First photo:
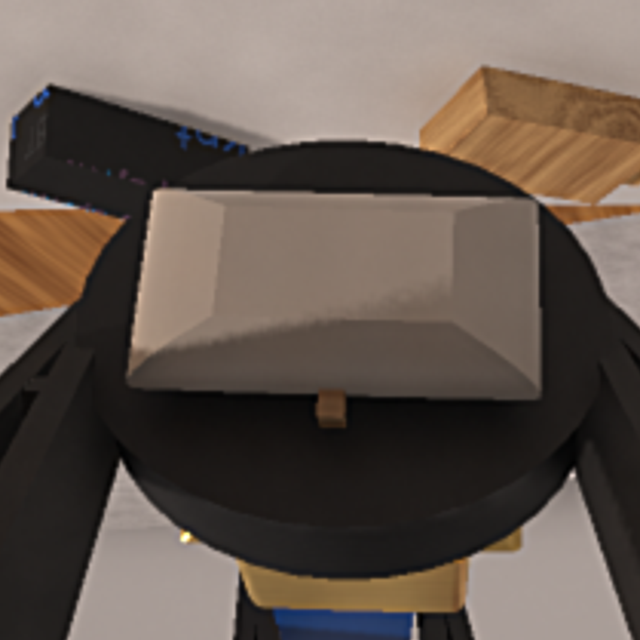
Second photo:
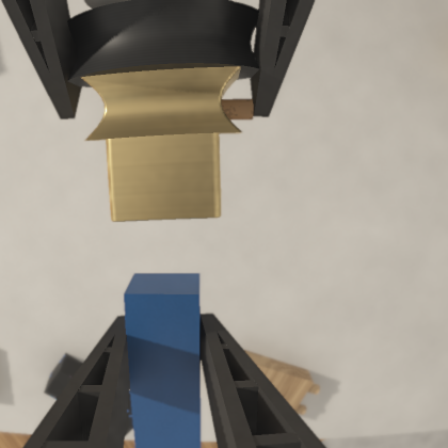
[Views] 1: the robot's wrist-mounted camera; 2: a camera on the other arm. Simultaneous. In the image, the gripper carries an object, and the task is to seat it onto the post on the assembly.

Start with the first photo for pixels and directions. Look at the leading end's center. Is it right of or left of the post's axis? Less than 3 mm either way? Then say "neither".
neither

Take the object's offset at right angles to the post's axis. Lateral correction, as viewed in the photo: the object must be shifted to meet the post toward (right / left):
Left

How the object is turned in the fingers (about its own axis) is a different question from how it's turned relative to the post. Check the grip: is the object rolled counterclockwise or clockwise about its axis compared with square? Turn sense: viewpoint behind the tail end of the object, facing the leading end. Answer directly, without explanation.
Clockwise

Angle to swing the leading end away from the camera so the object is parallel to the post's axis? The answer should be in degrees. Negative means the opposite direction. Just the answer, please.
0

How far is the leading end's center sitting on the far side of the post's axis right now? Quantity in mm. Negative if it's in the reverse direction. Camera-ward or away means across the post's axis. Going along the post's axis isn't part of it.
-3.3

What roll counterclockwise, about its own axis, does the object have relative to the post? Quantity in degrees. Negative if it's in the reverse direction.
-2

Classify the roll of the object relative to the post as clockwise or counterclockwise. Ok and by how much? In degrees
Clockwise, 2°

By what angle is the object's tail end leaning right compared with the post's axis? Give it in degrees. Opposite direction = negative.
-2

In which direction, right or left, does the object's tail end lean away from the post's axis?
Left

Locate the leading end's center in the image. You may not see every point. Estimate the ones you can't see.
x=360, y=509

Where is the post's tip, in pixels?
x=344, y=536

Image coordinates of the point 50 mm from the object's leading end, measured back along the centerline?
x=339, y=306

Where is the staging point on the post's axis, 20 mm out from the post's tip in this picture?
x=342, y=481

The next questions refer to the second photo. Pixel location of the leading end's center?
x=170, y=211

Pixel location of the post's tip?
x=164, y=282

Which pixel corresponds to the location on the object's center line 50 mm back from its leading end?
x=162, y=10

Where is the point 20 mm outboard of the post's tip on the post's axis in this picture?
x=162, y=207

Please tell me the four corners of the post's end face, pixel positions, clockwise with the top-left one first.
x=134, y=273, x=200, y=273, x=199, y=294, x=123, y=294

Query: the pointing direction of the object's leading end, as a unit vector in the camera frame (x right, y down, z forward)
[0.03, 0.95, 0.30]

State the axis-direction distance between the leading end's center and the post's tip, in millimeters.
19.3 mm

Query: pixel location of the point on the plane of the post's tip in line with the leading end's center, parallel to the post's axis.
x=171, y=286

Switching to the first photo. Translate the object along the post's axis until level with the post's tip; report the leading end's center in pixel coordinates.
x=360, y=560
